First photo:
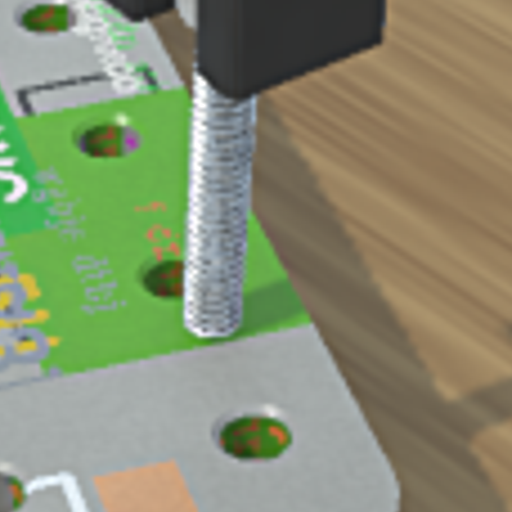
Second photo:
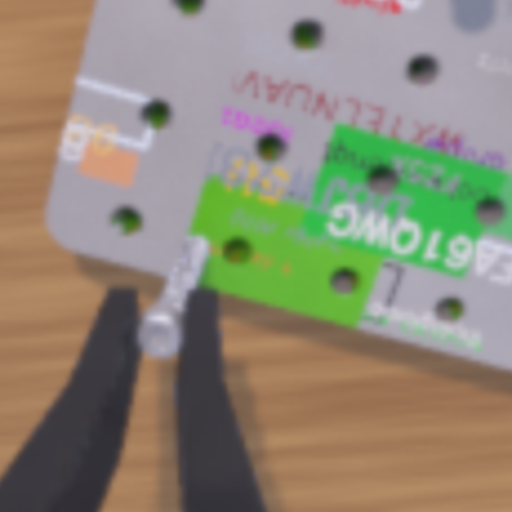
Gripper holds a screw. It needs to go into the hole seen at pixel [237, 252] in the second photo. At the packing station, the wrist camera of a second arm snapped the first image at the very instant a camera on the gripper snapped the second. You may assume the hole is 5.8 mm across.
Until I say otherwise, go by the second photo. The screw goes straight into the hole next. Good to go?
Not yet. Swing the screw's back end 6.4° right, pivoting on its tip. Shift the screw 7.9 mm right and 1.0 mm to the far side. Then push it straight in.
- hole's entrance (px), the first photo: (177, 274)
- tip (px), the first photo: (211, 319)
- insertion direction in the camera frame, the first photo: [0.03, 0.75, 0.66]
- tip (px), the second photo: (196, 246)
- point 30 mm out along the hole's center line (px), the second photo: (234, 325)
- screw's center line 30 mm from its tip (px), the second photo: (167, 318)
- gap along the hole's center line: 0.9 mm
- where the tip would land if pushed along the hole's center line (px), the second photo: (196, 244)
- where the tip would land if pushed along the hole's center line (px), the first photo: (212, 328)
